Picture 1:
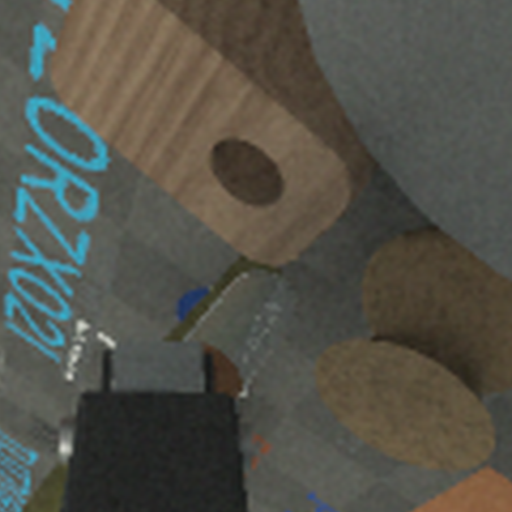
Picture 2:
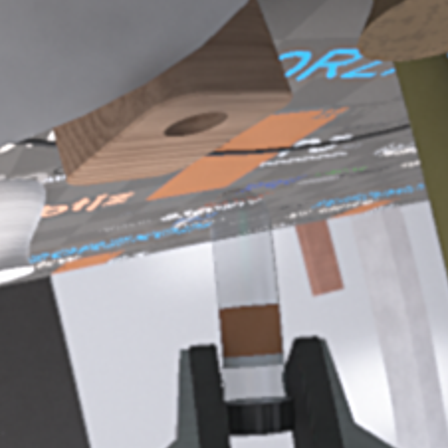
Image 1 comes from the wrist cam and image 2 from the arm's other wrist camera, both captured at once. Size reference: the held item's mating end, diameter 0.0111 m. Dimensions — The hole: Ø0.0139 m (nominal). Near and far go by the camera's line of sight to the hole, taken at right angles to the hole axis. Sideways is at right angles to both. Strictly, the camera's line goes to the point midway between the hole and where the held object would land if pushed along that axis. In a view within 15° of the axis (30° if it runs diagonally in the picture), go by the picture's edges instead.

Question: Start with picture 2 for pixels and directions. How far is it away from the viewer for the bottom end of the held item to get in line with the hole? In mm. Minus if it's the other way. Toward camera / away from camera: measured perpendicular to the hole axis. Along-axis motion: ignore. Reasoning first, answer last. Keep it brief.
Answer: Picture 2: tip at [236, 190], hole at [195, 124]
Picture 1: tip at [276, 286], hole at [246, 173]
Let g be the gap along the axis, d the offset away from picture 2's camera, and s the offset to the right in picture 2
s ≈ 3.8 mm
In picture 2 it looks 13.0 mm out along the axis: 0.96 g + 0.27 d = 13.0
In picture 1 it looks 14.2 mm across the axis (right is positive): -0.78 d + 0.62 s = 14.2
Solving: g = 17.8 mm, d = -15.2 mm
=> 15.2
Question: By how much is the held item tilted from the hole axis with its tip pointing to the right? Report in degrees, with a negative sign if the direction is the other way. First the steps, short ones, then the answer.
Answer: Tip at [236, 190]
30 mm back along its center line: [253, 360]
If it were straight, that would be at [278, 356]
The difference has a component of 25.2 px to the left
At about 5.61 px/mm, that's 25.2 / 5.61 = 4.5 mm
Its rear end leans asin(4.5 / 30) = 9° that way, so its tip points to the right
=> 9
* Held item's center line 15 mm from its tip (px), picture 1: [227, 347]
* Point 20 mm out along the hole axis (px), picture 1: [181, 255]
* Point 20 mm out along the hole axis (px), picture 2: [223, 218]
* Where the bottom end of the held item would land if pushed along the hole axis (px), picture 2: [207, 98]
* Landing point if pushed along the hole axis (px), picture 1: [331, 210]
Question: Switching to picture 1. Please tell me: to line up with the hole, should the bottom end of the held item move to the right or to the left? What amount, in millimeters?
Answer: Left, 14.5 mm
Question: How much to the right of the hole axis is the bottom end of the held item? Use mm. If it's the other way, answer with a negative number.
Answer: 14.5
